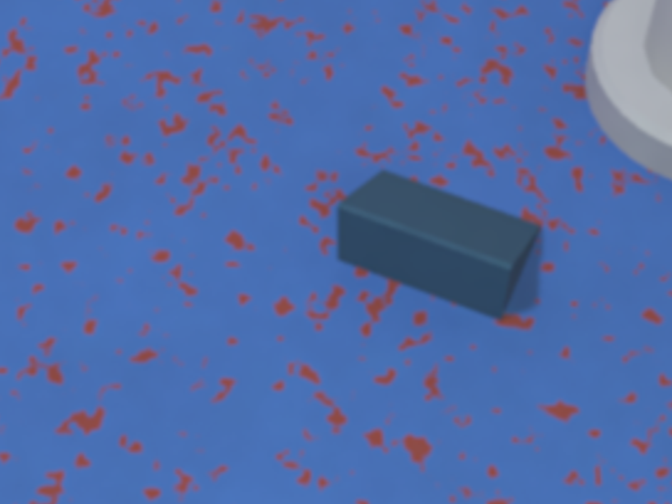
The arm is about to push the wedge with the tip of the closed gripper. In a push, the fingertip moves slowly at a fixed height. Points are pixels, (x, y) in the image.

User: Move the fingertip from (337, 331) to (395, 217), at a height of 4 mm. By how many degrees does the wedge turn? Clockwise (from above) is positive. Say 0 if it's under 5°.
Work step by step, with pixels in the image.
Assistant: In the image, it goes mostly up.
The center of mass is at (435, 239). Projected to the push's height, it's at (434, 249).
The push's line passes left of the center of mass.
Pushing up, left of the center of mass, turns it clockwise.
Answer: 48
